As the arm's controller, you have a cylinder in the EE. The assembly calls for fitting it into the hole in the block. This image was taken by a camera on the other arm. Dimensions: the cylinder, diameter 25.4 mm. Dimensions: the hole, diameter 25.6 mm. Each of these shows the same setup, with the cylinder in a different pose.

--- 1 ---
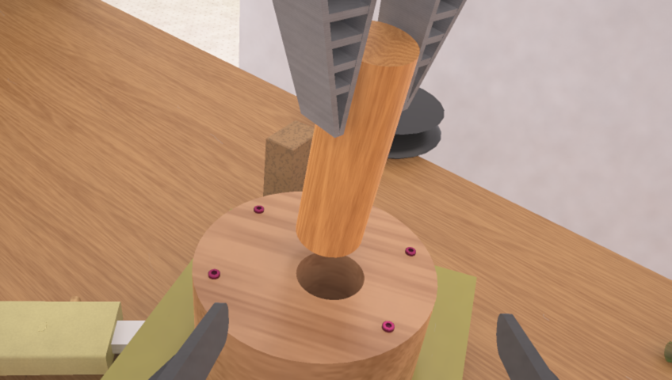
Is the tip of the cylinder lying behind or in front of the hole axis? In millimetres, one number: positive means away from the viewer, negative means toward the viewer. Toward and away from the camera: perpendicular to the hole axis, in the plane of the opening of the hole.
10.9
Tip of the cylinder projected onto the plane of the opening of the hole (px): (326,254)

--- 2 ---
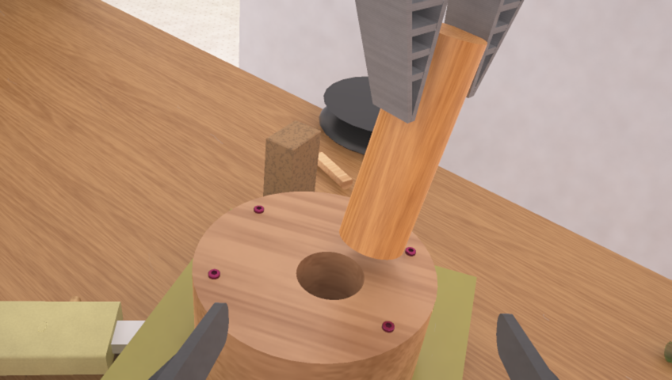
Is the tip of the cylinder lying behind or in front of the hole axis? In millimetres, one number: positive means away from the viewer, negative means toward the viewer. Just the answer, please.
10.5
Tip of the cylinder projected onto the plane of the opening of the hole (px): (367,261)

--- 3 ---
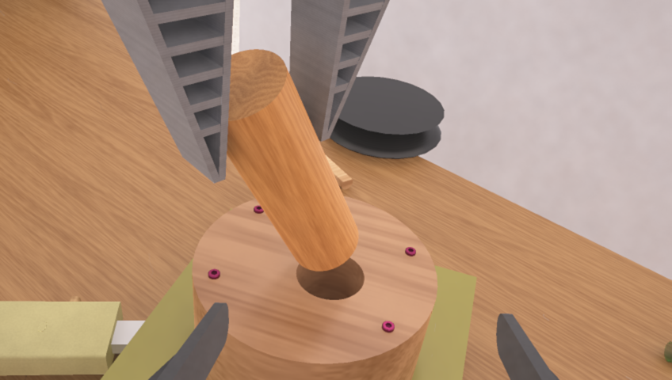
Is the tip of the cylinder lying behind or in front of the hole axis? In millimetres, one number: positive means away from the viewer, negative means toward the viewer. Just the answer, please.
3.3
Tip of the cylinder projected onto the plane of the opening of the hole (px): (321,267)

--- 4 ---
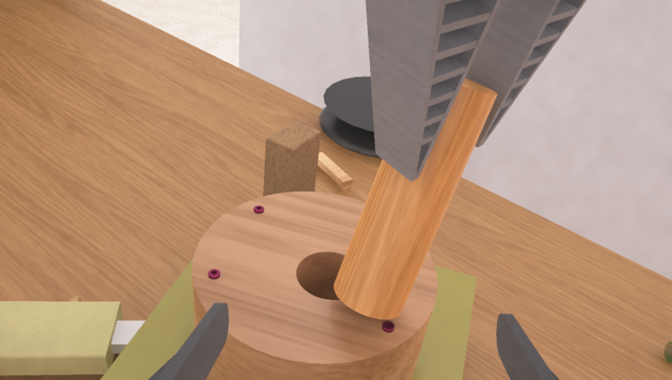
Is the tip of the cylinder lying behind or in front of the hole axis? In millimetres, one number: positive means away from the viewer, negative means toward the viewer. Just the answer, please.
-12.1
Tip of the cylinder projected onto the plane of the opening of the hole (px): (366,305)

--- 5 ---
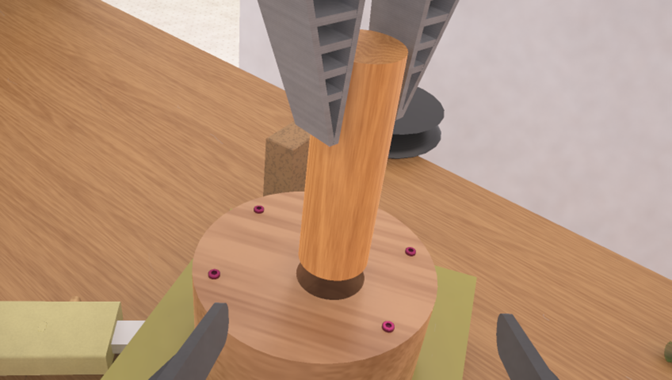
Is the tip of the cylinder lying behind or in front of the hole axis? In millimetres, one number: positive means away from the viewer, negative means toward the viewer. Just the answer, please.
0.0
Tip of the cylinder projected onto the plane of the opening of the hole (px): (330,274)

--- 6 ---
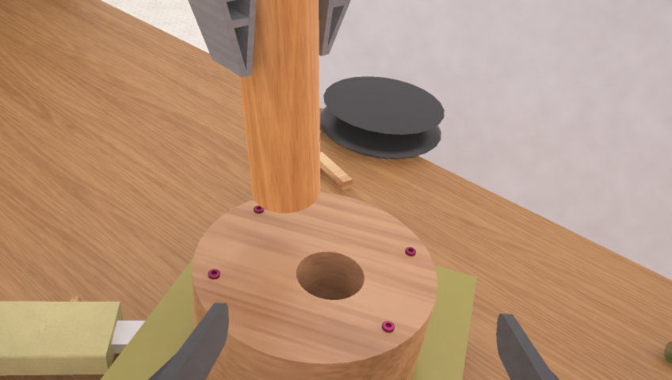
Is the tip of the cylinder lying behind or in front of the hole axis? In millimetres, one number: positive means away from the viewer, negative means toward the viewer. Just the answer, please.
18.7
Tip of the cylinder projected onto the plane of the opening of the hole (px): (282,236)
